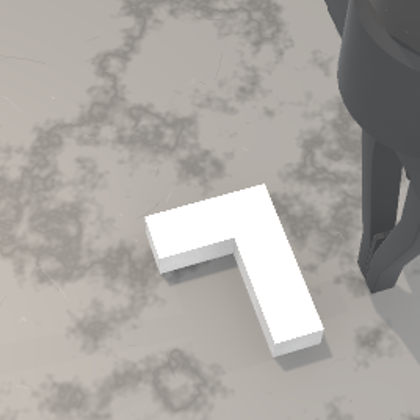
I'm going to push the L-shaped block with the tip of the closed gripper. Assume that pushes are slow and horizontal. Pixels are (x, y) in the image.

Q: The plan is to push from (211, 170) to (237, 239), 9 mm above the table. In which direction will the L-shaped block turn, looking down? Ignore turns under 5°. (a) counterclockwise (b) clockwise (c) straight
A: c
